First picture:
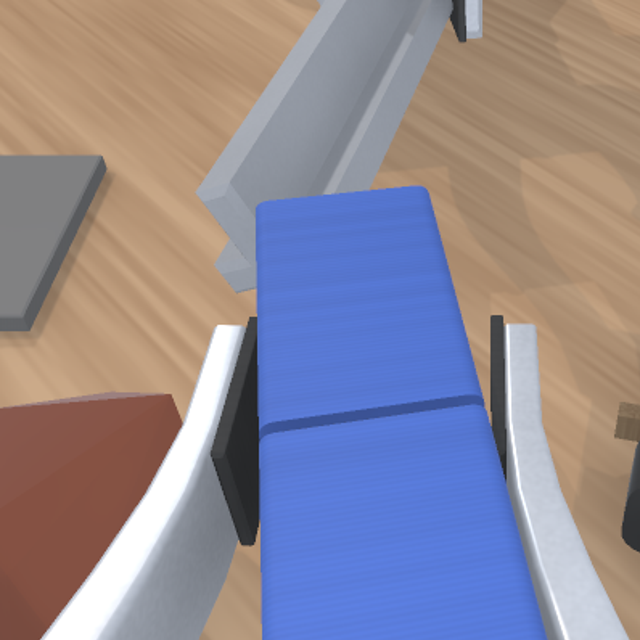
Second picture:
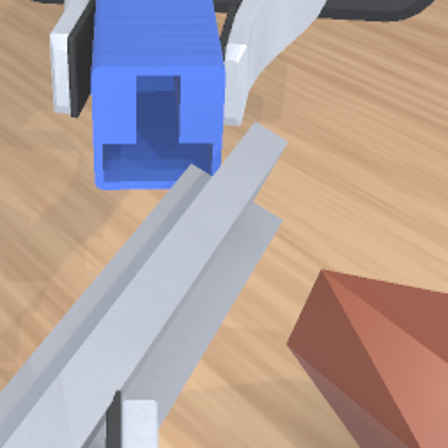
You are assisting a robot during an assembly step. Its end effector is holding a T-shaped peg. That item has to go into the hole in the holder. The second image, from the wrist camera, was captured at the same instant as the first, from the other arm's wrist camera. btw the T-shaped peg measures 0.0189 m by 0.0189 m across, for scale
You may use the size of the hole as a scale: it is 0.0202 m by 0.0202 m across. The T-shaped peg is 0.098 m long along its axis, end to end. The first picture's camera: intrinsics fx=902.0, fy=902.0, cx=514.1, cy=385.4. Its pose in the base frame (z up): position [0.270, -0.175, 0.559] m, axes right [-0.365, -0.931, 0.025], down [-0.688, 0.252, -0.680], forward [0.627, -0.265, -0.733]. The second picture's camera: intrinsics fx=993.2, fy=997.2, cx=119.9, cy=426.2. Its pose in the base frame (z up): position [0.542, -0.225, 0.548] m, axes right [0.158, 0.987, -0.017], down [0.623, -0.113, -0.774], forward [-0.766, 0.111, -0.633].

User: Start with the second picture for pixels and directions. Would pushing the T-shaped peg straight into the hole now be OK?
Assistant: No. Swing the T-shaped peg's tail end 20.8° right and 7.3° farther from the camera, pivoting on its tip. Roll it 23.7° counterclockwise, as seen from its tail end. Move the T-shaped peg 14.8 mm left and 4.8 mm closer to the camera. Then push it straight in.
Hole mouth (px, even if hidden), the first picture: (352, 263)
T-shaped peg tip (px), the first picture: (246, 241)
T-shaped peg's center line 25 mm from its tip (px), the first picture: (299, 149)
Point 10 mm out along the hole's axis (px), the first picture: (346, 224)
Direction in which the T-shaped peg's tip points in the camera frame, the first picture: [-0.17, 0.73, -0.66]
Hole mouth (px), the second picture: (157, 130)
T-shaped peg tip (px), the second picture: (247, 174)
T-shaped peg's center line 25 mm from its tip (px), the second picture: (202, 237)
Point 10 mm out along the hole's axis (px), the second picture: (159, 156)
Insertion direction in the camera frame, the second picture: [0.00, -0.67, 0.74]
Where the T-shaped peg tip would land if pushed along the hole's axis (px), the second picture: (241, 142)
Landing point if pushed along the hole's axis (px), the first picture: (246, 290)
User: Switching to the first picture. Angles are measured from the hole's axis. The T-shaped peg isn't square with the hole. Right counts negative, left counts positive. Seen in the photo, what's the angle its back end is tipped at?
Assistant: -21.1°
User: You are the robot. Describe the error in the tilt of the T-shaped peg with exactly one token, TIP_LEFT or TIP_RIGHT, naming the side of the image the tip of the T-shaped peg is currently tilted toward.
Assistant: TIP_LEFT
